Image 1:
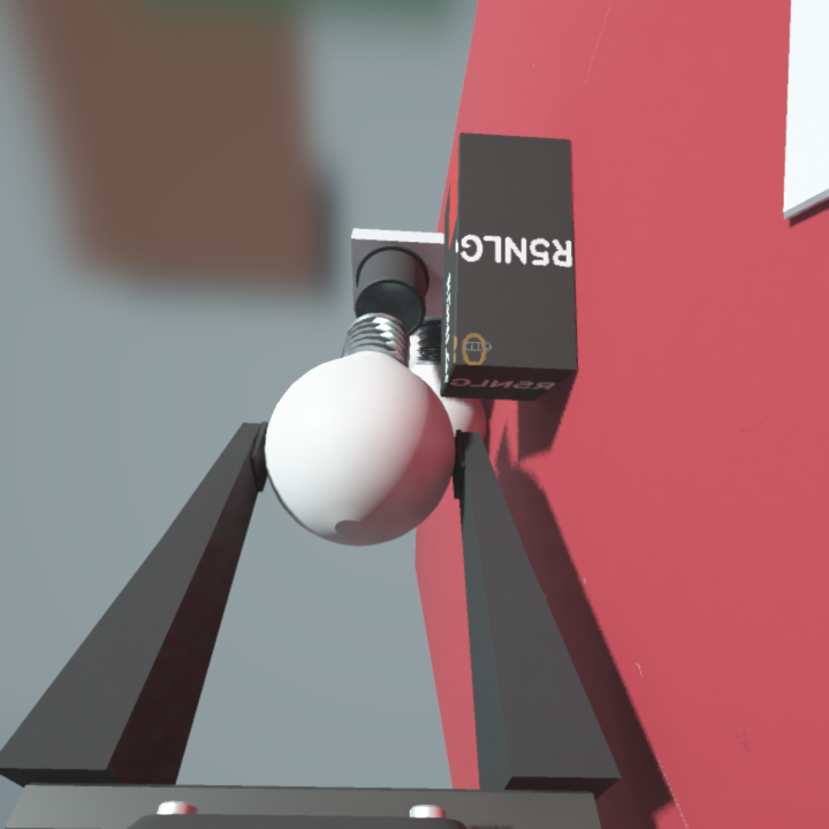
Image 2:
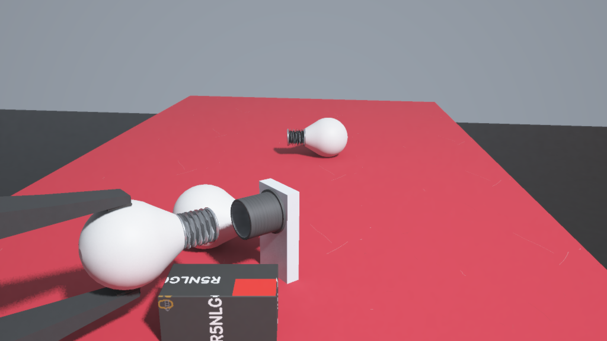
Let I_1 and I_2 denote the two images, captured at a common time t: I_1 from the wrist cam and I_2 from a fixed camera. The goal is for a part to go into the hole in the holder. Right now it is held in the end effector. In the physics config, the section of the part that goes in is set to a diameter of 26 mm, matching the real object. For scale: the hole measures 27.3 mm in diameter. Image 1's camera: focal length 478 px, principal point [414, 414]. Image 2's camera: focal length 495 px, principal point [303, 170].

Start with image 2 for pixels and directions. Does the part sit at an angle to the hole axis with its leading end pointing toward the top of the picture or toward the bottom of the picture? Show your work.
Leading end at [211, 224]
50 mm back along its center line: [141, 240]
If it were straight, that would be at [142, 242]
The difference has a component of 2.1 px toward the top of the picture
At about 1.54 px/mm, that's 2.1 / 1.54 = 1.4 mm
Its tail end leans asin(1.4 / 50) = 2° that way, so its leading end points toward the bottom of the picture
Answer: Down
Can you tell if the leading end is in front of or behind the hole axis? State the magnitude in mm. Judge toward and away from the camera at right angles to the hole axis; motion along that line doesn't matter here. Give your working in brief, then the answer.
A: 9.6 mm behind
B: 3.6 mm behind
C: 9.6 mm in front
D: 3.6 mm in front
Image 2: leading end at [211, 224], hole at [240, 219]
Image 1: leading end at [378, 339], hole at [390, 311]
Let g be the gap along the axis, d the offset away from image 2's camera, and s the offset downward in image 2
s ≈ -2.2 mm
In image 2 it looks 20.7 mm out along the axis: 0.89 g + 0.46 d = 20.7
In image 1 it looks -3.7 mm across the axis (right is positive): 0.49 d + 0.87 s = -3.7
Solving: g = 25.1 mm, d = -3.6 mm
Answer: D
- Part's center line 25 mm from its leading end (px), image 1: [372, 379]
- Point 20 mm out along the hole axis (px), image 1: [388, 337]
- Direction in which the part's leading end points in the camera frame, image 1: [0.03, -0.69, 0.73]
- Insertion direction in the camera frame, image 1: [0.00, -0.68, 0.73]
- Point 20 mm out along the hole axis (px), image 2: [216, 226]
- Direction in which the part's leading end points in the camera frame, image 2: [0.80, -0.15, 0.59]
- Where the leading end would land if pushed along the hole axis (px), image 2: [241, 216]
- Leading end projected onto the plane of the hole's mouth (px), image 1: [382, 306]
